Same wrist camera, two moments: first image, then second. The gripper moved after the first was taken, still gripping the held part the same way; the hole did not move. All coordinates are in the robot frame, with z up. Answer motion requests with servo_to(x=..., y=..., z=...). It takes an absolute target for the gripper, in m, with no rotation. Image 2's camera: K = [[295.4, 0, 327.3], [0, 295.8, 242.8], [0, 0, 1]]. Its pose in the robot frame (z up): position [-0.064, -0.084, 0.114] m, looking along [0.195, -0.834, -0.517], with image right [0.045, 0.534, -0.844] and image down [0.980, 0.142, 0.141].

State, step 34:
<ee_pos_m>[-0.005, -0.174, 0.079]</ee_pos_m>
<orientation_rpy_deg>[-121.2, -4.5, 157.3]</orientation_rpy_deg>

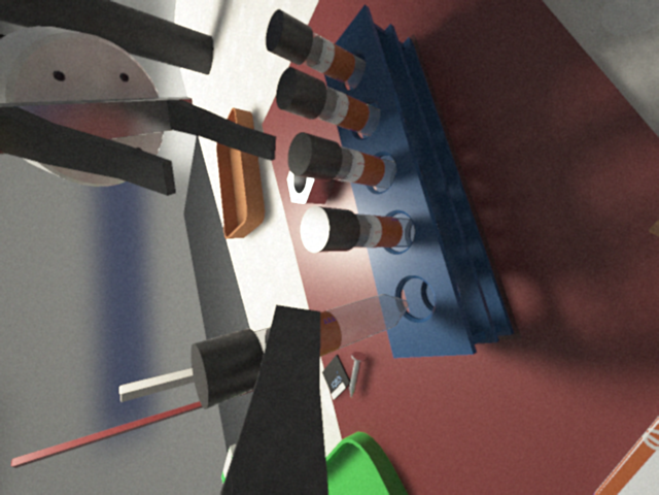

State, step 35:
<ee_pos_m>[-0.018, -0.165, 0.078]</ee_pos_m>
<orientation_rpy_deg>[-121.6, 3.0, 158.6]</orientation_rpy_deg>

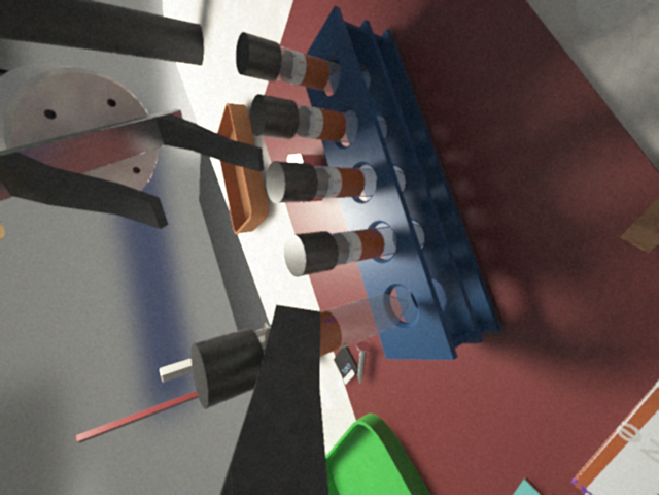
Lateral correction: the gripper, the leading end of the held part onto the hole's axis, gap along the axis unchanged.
servo_to(x=-0.015, y=-0.171, z=0.079)
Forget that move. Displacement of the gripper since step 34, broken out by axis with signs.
[-0.013, 0.009, -0.001]
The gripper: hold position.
servo_to(x=-0.018, y=-0.165, z=0.078)
